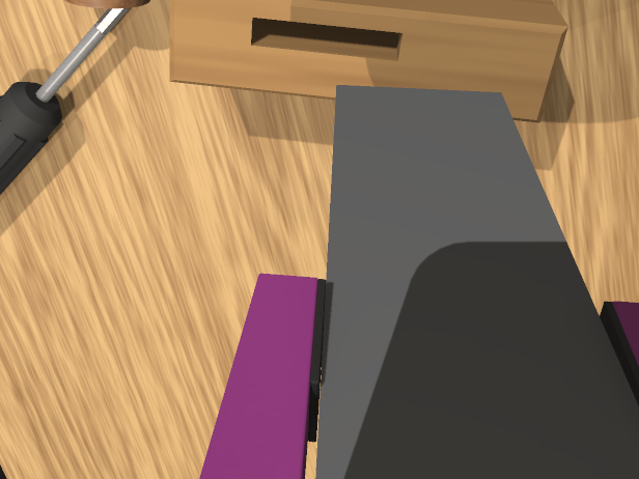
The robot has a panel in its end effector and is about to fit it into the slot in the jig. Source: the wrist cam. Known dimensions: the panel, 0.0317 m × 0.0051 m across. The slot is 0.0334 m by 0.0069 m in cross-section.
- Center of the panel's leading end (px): (416, 99)
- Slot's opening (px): (325, 39)
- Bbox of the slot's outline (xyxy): [250, 17, 402, 61]
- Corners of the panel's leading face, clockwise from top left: (336, 84), (501, 92), (497, 115), (335, 107)
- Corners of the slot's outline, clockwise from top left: (252, 17), (402, 33), (397, 61), (250, 45)
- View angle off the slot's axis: 23.9°
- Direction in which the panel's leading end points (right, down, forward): [0.10, -0.44, 0.89]
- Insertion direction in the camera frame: [0.11, -0.49, 0.87]
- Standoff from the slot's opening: 22.1 mm
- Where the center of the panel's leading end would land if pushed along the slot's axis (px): (410, 52)
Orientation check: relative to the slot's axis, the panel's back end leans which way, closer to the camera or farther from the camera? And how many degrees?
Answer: Closer, 3.1°
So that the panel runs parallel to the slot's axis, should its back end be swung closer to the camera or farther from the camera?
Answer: Farther
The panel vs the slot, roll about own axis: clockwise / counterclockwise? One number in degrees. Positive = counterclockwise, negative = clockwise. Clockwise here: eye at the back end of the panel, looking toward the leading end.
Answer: 3.8
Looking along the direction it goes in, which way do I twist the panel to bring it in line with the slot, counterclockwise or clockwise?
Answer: Twist it 3.8° clockwise.
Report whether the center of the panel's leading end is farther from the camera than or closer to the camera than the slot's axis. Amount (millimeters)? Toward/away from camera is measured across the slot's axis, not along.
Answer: Farther, 3.7 mm
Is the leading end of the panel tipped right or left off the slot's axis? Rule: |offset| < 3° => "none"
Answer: none
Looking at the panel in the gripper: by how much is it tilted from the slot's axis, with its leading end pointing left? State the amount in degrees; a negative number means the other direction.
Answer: 0.8
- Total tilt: 3.2°
